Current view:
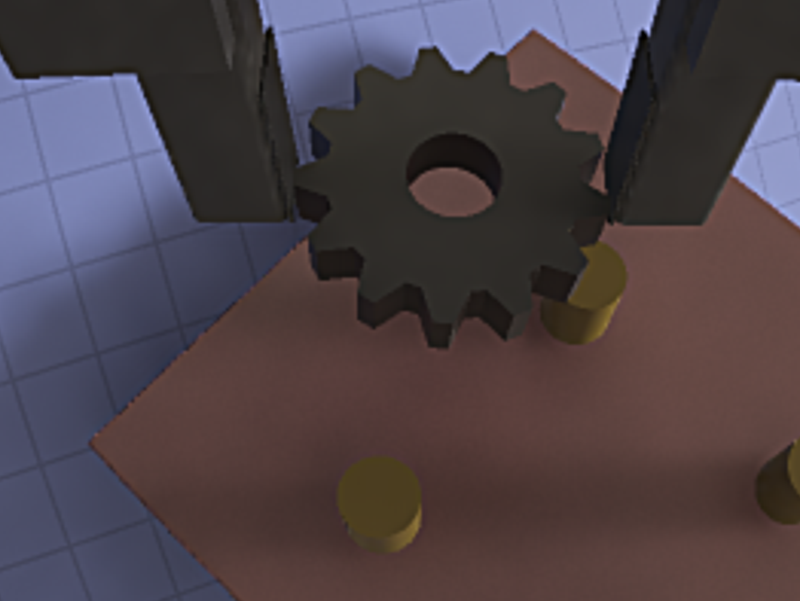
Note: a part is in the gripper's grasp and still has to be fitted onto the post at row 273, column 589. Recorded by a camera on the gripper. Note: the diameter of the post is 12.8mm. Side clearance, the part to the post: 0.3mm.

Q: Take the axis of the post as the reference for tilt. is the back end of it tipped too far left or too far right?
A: right

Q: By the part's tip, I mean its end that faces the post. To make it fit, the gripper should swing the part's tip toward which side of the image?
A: Right

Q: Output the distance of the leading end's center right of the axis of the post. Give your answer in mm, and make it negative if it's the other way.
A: -23.4

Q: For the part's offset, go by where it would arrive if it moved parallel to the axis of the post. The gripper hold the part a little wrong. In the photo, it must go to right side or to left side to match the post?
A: Right side

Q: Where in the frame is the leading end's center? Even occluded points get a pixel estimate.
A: (449, 207)

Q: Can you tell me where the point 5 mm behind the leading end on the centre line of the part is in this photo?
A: (452, 190)

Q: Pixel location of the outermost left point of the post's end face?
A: (551, 264)

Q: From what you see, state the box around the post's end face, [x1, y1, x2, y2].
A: [551, 238, 627, 309]

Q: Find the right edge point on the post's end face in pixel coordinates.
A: (626, 281)

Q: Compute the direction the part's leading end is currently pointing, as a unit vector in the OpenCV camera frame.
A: [-0.03, 0.41, 0.91]

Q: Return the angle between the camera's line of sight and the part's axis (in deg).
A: 28 deg

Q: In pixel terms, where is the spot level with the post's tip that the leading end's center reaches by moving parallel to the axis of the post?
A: (445, 266)

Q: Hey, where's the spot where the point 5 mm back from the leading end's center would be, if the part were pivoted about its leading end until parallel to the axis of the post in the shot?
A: (450, 190)
